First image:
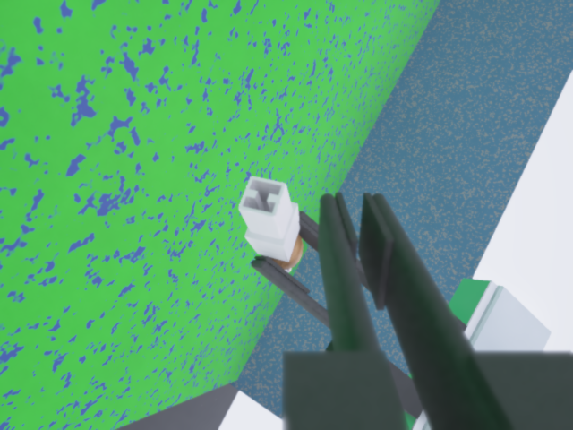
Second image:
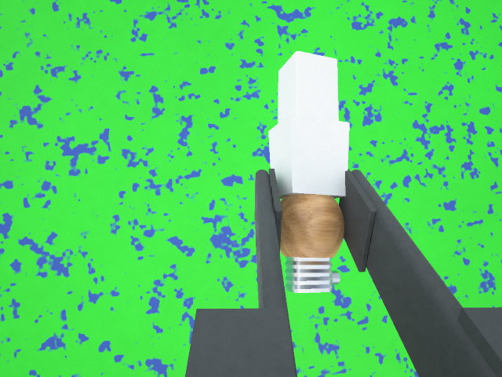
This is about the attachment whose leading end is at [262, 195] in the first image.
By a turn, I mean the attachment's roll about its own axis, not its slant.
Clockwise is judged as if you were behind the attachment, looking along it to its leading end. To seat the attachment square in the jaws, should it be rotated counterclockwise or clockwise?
counterclockwise

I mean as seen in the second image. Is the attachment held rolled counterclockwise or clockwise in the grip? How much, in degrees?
clockwise, 18.1°

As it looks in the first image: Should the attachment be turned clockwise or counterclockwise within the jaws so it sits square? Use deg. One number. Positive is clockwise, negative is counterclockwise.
18.1

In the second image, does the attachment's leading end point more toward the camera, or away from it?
away
